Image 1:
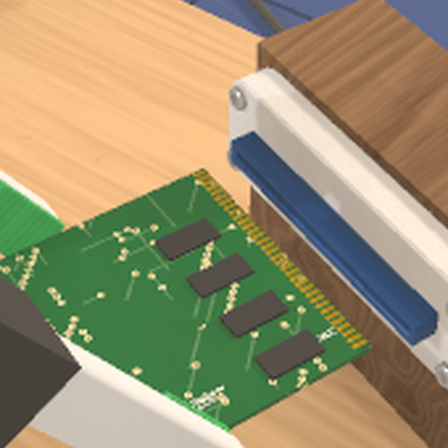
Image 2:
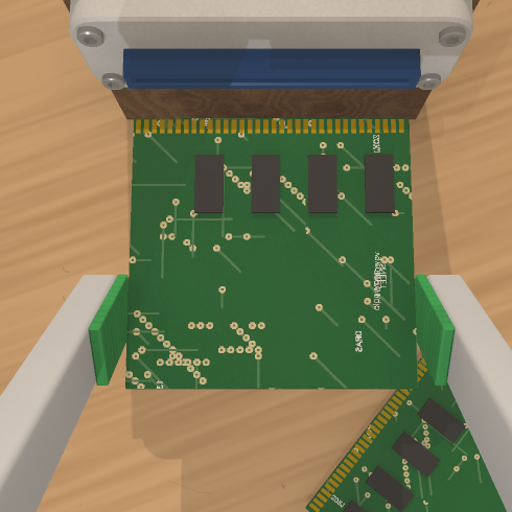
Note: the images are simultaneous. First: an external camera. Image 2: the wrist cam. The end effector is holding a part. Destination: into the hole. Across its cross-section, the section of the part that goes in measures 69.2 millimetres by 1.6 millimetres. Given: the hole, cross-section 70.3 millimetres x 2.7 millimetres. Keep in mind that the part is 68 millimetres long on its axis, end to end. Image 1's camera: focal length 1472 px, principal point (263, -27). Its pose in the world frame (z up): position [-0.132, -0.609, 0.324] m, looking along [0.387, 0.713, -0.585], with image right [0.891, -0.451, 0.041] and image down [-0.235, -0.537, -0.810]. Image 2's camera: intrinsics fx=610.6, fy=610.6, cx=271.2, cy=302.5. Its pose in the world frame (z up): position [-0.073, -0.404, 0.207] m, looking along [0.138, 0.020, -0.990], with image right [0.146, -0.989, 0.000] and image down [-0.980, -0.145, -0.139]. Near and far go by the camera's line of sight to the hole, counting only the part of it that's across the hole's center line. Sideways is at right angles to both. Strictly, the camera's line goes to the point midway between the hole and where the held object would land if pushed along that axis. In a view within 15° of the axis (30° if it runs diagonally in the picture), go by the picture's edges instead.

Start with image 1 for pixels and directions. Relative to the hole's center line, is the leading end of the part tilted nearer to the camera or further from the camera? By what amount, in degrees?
0°
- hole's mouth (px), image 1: (316, 237)
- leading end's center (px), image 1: (282, 253)
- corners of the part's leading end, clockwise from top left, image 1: (206, 170), (368, 341), (368, 346), (206, 175)
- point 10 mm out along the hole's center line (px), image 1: (283, 253)
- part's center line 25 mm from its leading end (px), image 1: (196, 296)
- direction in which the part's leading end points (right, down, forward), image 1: [0.82, -0.31, 0.49]
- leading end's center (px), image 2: (271, 119)
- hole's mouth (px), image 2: (271, 81)
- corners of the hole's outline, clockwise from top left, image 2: (134, 79), (409, 79), (407, 84), (136, 84)
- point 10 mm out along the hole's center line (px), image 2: (271, 119)
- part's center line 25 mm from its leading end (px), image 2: (271, 215)
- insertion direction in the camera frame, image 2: [0.00, -0.99, 0.14]
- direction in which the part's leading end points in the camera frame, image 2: [0.00, -0.99, 0.14]
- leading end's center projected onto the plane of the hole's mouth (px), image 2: (271, 81)
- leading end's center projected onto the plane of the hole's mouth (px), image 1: (316, 236)

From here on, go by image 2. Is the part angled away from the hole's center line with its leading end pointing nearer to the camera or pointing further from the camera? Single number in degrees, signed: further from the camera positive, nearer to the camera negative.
0
